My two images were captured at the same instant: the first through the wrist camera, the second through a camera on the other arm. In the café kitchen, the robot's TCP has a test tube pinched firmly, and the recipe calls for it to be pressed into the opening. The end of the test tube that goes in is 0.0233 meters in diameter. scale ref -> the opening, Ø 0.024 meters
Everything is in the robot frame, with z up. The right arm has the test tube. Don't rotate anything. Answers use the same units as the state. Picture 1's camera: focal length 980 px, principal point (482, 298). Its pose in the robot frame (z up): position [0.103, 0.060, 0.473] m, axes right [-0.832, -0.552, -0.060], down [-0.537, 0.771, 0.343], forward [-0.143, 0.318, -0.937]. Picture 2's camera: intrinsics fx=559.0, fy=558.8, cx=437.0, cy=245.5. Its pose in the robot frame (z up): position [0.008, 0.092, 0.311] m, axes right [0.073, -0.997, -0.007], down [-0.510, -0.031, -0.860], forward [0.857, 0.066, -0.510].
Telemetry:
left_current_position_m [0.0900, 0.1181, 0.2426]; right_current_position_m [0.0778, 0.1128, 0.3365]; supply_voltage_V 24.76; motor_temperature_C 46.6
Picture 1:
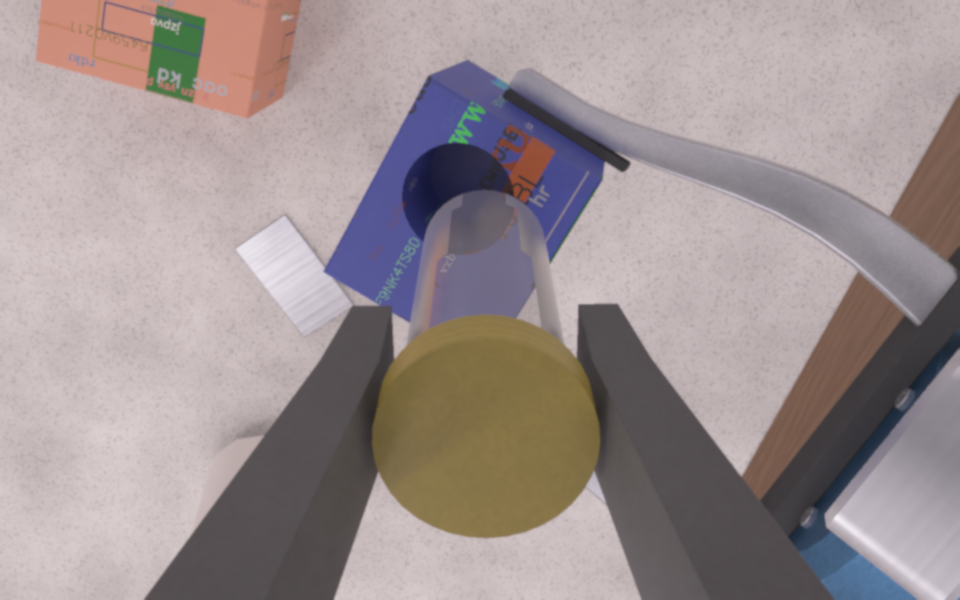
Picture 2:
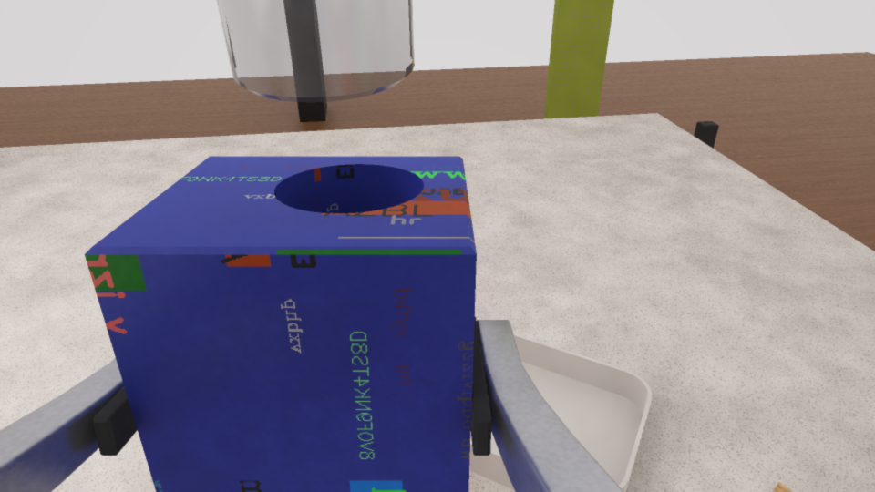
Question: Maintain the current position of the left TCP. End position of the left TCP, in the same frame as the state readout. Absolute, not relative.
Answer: [0.0900, 0.1181, 0.2426]

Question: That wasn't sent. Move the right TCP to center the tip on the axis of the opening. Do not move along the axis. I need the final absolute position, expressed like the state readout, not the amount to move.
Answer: [0.0876, 0.1130, 0.3356]
